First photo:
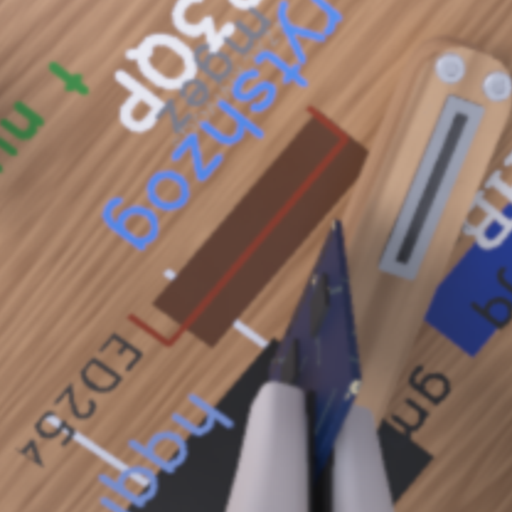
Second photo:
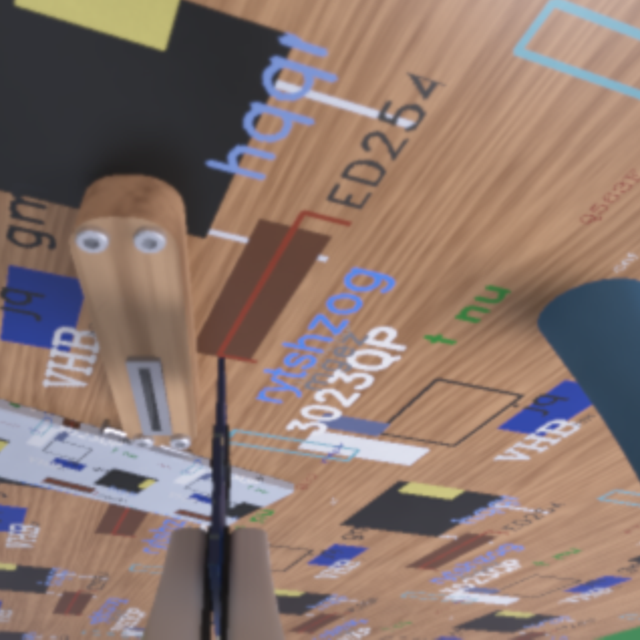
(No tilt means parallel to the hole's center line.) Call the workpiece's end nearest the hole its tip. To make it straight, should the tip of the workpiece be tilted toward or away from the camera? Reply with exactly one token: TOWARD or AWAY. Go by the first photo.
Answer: AWAY

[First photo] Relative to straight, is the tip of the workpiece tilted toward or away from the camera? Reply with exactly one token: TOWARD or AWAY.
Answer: TOWARD

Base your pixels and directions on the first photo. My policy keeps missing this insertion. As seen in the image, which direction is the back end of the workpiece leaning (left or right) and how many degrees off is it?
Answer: Left, 3.6 degrees

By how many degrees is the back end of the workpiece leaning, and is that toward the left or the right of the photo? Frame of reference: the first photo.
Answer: 3.6°, toward the left.

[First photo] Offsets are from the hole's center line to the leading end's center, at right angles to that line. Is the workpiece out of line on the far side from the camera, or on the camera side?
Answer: On the far side from the camera, 5.7 mm.

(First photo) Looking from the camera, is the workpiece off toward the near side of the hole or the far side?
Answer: Far side

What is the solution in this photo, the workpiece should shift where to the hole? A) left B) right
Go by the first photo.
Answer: B

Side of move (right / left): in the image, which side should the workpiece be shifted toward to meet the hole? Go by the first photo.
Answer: Right

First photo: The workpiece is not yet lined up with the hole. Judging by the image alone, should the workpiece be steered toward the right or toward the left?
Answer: Toward the right
